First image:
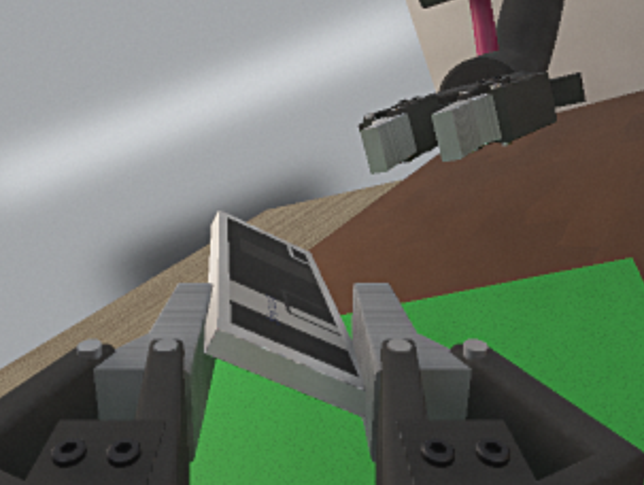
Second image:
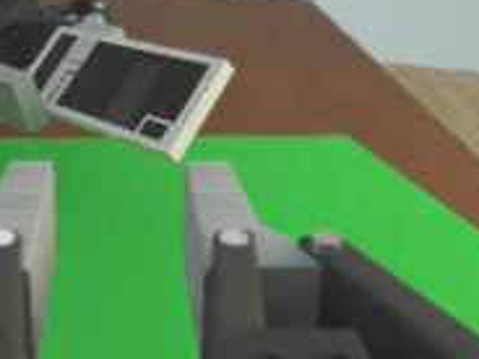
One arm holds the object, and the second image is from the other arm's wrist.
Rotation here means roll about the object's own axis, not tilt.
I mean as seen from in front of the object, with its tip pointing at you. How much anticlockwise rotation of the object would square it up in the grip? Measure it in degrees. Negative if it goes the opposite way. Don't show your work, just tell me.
-27

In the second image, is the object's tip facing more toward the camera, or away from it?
toward
